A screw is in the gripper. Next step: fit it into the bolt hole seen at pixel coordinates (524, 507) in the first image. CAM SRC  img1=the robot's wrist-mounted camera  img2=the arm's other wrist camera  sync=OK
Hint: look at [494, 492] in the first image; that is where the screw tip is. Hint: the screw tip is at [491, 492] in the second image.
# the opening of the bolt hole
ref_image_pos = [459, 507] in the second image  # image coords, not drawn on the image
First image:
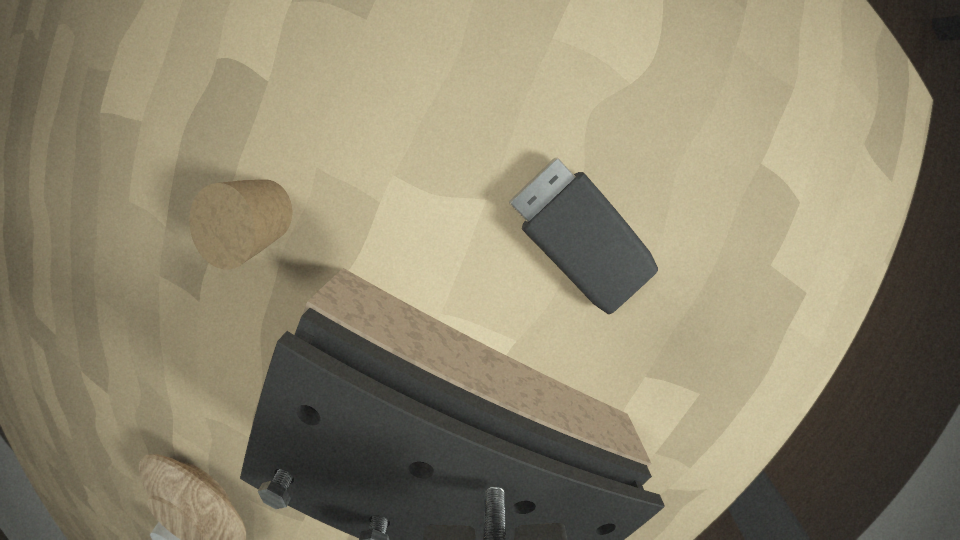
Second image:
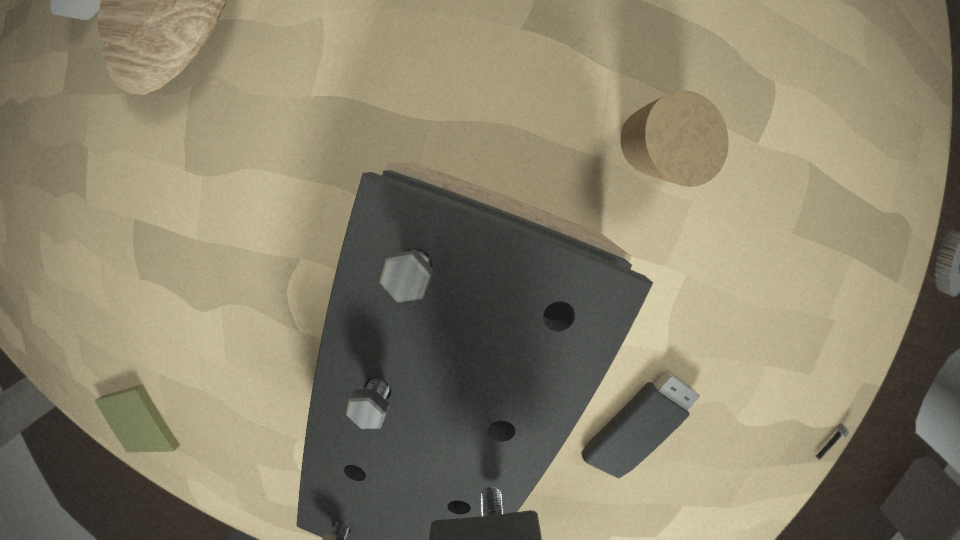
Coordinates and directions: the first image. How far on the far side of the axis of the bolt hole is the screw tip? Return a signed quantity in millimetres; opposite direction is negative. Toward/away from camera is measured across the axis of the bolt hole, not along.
-10.9

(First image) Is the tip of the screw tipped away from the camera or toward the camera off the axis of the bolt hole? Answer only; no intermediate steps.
Away

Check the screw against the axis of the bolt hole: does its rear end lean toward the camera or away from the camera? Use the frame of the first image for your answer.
Toward

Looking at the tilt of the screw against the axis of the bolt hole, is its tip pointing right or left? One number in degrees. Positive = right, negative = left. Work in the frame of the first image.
1

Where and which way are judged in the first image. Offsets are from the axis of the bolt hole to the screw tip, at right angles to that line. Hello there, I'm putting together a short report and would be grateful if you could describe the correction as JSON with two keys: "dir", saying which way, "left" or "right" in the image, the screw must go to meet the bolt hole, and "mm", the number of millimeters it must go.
{"dir": "right", "mm": 7.4}

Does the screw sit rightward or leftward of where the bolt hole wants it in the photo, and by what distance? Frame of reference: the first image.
Leftward, 7.4 mm
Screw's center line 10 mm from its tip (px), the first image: [494, 522]
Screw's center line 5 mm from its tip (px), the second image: [491, 507]
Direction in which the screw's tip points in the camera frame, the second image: [-0.02, -0.24, 0.97]
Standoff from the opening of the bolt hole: 2.5 mm
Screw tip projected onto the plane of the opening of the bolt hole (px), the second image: [491, 485]
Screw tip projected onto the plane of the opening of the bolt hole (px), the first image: [494, 485]

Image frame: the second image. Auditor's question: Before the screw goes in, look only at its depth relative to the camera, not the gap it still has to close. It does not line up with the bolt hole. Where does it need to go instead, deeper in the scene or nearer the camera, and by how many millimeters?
Deeper in the scene, 10.4 mm

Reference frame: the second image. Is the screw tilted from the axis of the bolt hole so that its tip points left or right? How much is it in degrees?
4° left
